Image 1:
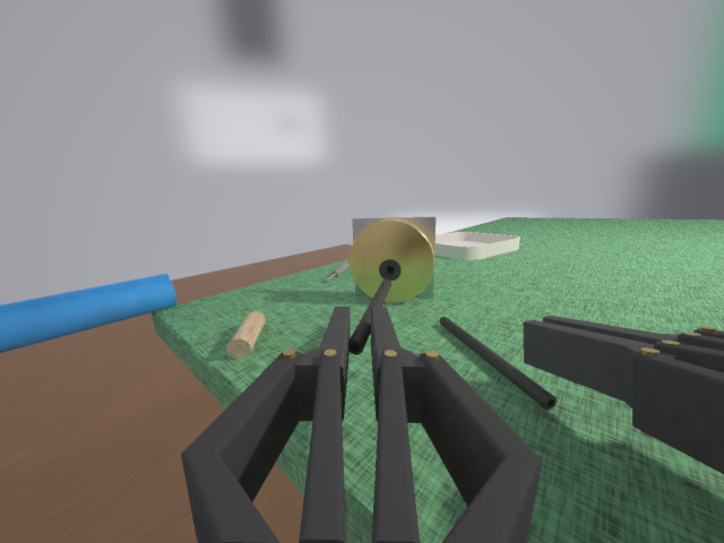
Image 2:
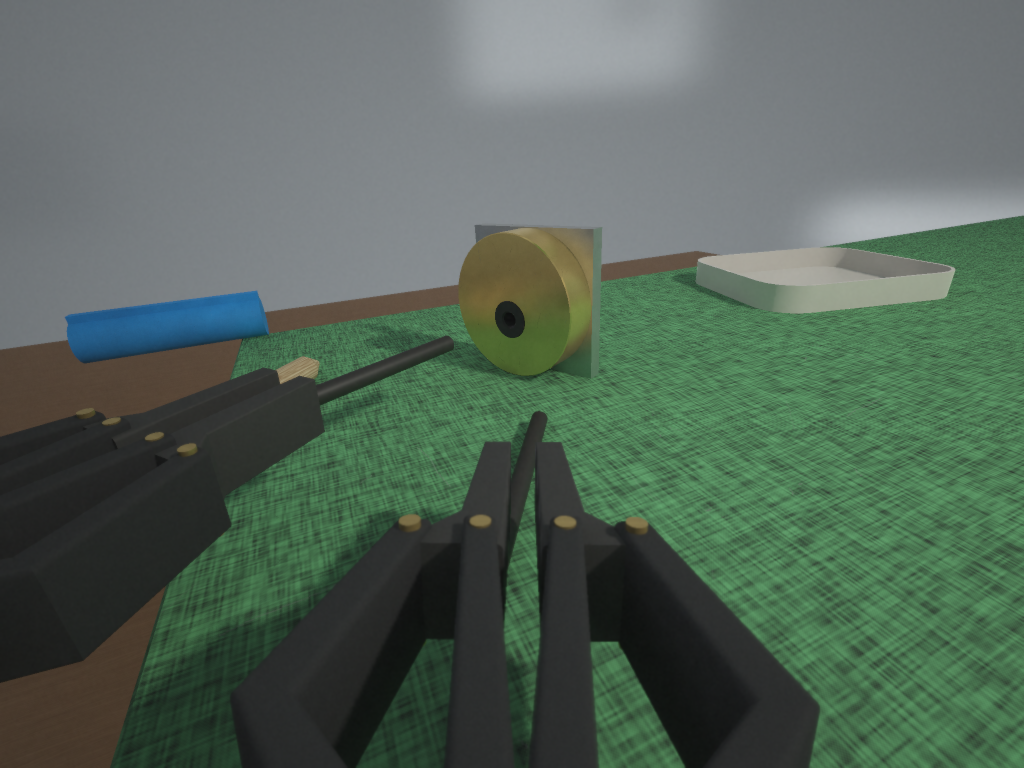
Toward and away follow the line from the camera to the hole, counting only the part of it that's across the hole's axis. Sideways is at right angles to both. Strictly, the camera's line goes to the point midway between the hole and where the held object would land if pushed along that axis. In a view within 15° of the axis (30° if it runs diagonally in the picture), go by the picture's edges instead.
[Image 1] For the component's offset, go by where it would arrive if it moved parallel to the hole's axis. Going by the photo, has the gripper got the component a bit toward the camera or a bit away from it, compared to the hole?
A bit toward the camera, 5 mm.
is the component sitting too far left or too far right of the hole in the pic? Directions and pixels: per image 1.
too far right
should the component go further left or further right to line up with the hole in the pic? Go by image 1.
further left
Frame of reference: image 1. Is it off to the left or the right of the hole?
right
